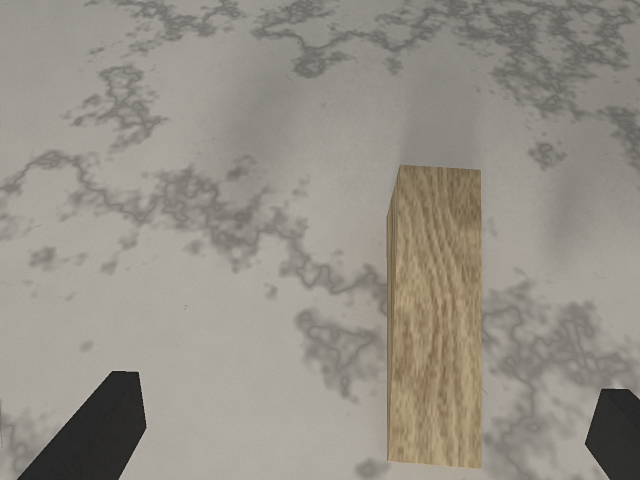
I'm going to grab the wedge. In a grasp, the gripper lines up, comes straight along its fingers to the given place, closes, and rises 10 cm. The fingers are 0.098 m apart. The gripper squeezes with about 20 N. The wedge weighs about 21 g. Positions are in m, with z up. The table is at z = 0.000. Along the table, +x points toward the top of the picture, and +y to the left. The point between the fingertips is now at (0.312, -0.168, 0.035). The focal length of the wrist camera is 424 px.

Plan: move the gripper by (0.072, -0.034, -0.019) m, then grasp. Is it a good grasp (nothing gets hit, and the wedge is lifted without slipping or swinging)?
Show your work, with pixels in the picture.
Open fingertips: (306, 190) and (594, 198)
Their height above the table: 0.016 m
Way in: clear.
The fingers overlap it by 0.021 m from their tips.
Width at the pads: 0.026 m
Once gripped, the pads press on it head-on.
Weight: about 21 g
Center of mass: (430, 279)
The pads can hold that.
Answer: Yes.
